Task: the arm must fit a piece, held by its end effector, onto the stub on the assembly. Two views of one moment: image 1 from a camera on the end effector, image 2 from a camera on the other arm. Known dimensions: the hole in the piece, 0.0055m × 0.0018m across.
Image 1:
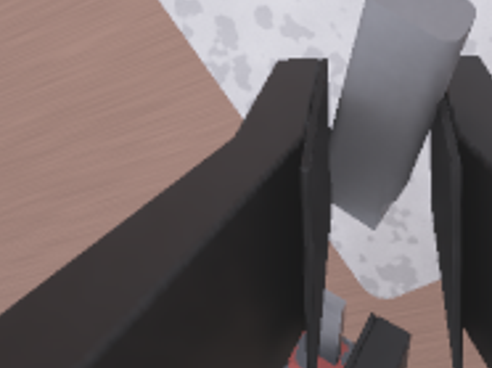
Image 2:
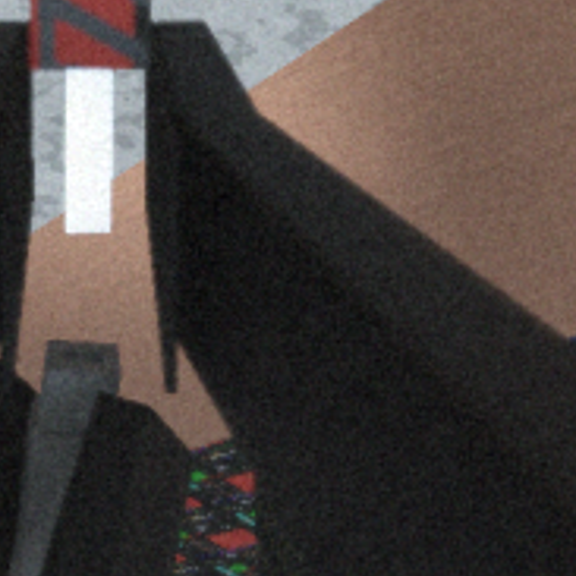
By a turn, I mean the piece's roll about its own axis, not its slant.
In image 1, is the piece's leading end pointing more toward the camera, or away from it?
away
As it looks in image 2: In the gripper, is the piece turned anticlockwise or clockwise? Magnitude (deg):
anticlockwise, 31.0°
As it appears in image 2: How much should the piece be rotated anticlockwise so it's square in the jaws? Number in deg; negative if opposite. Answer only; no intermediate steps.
-31.0
